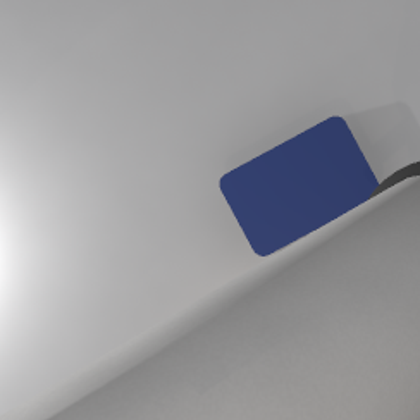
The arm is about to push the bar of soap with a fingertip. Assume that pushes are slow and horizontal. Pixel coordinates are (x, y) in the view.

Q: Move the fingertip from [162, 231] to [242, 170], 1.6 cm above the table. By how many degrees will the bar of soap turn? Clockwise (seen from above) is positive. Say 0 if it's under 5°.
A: 14
